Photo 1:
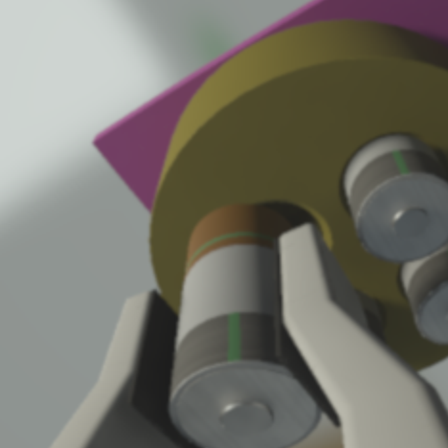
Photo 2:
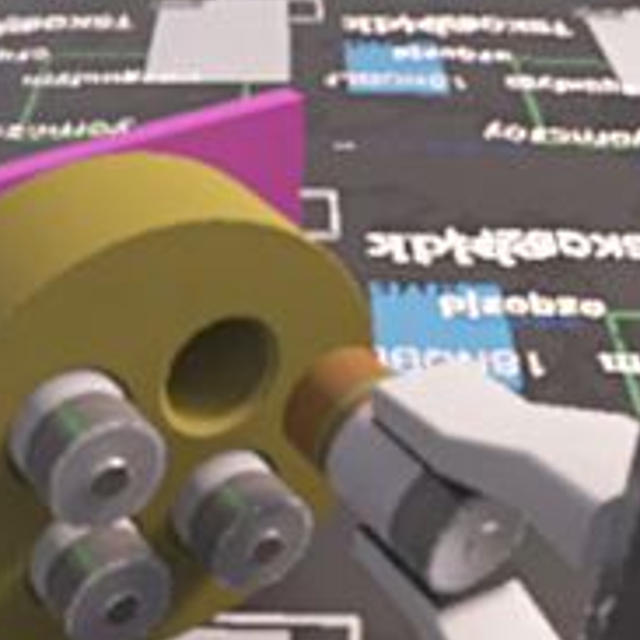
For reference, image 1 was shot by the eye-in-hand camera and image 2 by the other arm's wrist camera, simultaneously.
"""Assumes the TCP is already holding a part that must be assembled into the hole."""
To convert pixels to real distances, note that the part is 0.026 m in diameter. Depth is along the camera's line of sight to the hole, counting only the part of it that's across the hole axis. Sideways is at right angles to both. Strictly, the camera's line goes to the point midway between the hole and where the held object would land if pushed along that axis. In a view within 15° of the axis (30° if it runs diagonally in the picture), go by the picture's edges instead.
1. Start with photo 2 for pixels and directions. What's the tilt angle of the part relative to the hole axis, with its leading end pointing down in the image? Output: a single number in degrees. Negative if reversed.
0
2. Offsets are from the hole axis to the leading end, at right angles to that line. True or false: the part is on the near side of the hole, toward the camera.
False
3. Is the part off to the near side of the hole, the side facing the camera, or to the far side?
far
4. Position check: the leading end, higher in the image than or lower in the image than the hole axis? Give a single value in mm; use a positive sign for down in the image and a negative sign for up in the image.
-12.7
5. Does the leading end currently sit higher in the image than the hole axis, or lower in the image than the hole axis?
higher
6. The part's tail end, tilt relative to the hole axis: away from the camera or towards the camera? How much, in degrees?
3° away
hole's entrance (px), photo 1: (276, 245)
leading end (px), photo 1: (244, 250)
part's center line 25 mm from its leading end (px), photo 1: (245, 319)
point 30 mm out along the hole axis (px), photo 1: (280, 320)
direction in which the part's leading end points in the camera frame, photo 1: [-0.04, -0.40, 0.91]
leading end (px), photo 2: (330, 398)
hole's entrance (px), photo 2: (222, 376)
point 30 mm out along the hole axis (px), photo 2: (296, 450)
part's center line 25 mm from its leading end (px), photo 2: (401, 466)
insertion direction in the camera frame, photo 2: [-0.47, -0.56, 0.68]
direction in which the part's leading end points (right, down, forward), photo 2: [-0.49, -0.59, 0.64]
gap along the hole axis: 19.4 mm
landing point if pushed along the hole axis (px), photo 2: (282, 354)
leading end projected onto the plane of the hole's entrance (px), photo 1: (245, 205)
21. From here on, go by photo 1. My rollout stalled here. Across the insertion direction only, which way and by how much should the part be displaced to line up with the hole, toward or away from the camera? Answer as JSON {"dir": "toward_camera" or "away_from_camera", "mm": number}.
{"dir": "away_from_camera", "mm": 13.2}
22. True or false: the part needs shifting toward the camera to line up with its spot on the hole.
False
